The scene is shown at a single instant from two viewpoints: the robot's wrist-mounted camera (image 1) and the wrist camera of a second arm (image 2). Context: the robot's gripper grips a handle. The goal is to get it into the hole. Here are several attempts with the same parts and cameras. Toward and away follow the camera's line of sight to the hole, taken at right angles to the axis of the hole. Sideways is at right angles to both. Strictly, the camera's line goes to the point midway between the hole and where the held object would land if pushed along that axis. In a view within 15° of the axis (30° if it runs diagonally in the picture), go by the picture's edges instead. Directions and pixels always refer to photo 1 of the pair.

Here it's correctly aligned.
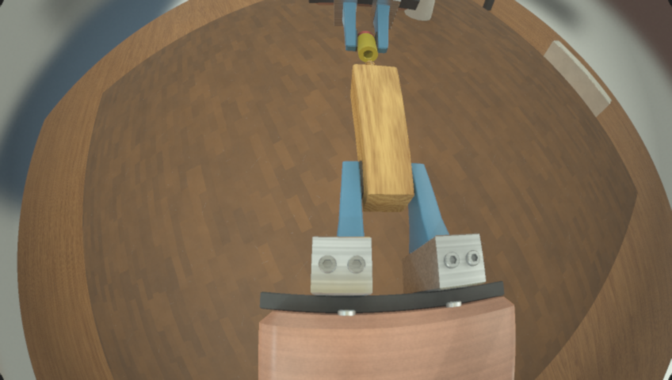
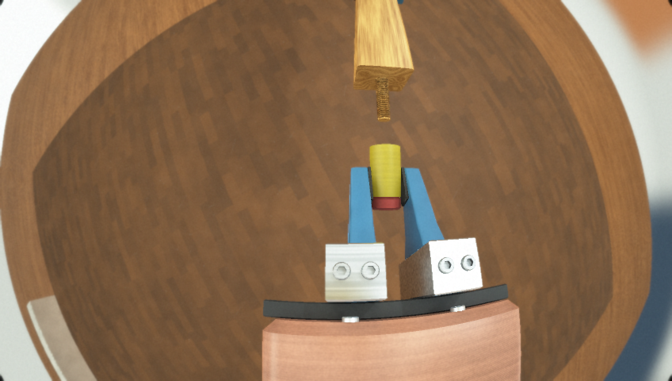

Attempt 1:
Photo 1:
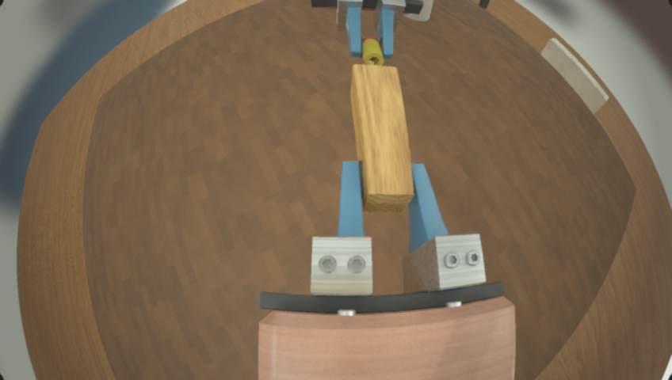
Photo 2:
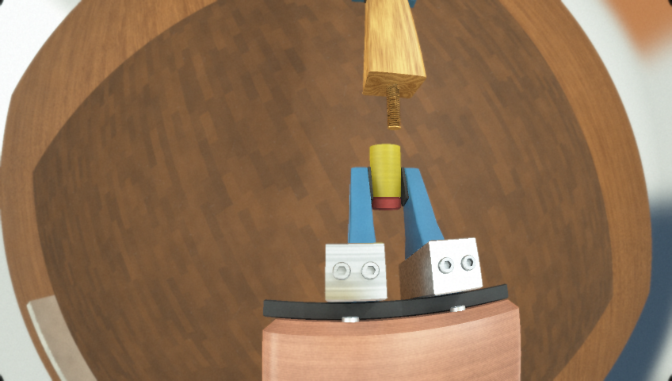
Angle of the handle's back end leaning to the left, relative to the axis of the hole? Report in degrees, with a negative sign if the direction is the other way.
1
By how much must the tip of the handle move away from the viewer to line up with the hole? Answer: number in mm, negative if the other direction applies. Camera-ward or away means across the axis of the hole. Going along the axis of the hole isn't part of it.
3.5
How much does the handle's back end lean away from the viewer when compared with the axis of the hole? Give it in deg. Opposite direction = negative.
0
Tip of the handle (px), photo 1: [369, 64]
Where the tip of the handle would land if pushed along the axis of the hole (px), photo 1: [368, 57]
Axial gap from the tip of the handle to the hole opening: 7.9 mm

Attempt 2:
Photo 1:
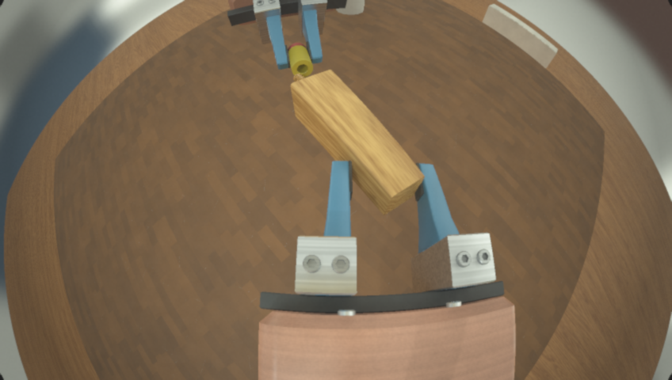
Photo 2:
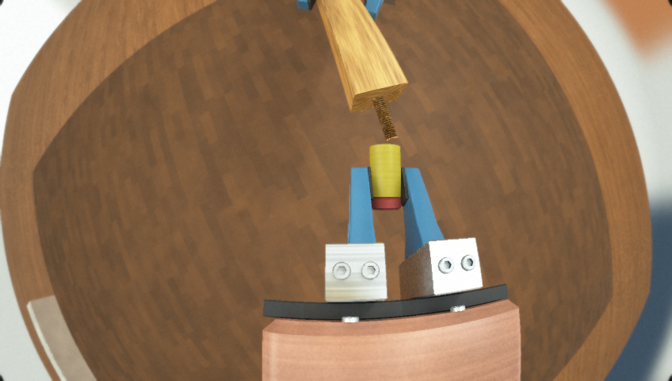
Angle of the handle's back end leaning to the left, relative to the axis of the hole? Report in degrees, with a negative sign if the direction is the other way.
-17
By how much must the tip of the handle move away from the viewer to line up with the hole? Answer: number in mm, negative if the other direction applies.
-2.3
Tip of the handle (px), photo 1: [297, 77]
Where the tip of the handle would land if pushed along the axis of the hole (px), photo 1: [296, 73]
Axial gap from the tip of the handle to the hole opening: 4.3 mm

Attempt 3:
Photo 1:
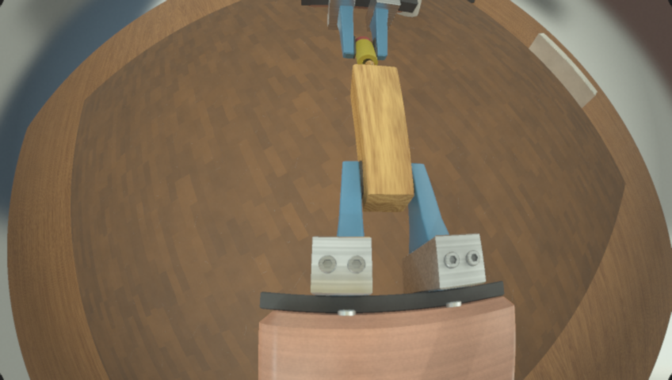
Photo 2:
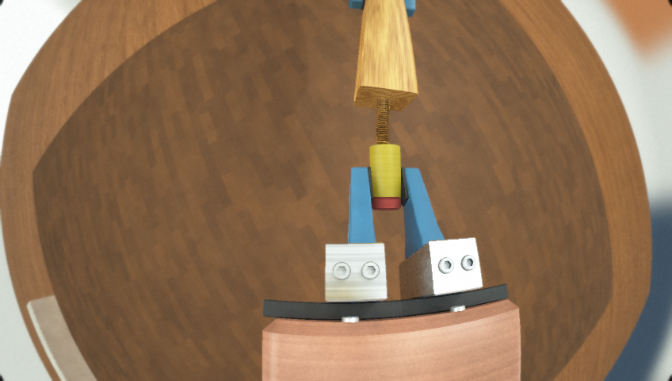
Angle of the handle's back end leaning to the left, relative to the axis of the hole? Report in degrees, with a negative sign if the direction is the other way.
3
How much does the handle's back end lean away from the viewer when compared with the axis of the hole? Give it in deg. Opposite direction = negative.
-2
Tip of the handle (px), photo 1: [369, 64]
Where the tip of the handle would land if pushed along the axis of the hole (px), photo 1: [369, 62]
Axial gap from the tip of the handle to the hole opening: 1.6 mm

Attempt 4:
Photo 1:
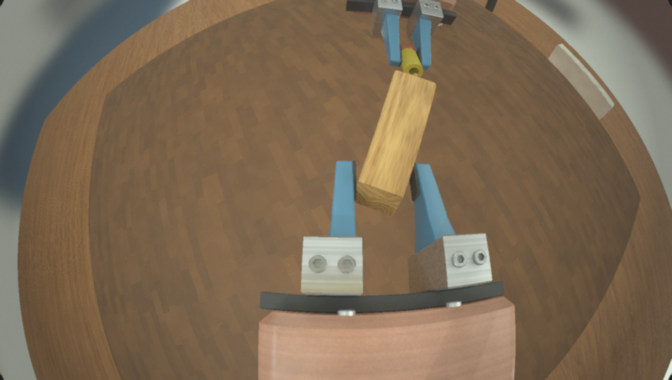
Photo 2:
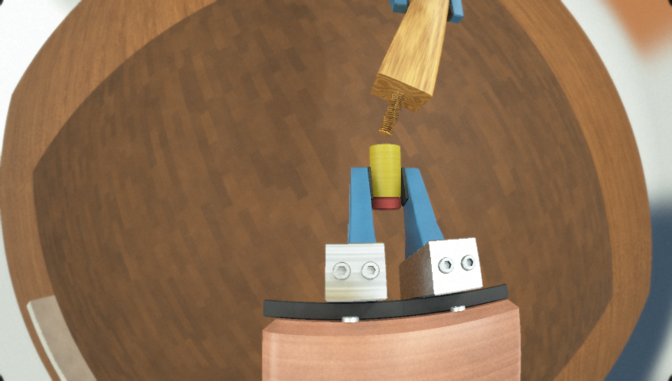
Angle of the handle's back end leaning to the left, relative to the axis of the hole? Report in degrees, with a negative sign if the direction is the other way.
17
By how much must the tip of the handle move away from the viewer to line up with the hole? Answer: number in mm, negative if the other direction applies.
0.1
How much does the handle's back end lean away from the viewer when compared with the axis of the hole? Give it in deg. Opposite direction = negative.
-13
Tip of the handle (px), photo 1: [415, 77]
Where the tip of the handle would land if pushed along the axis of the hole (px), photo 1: [413, 71]
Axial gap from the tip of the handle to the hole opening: 6.1 mm
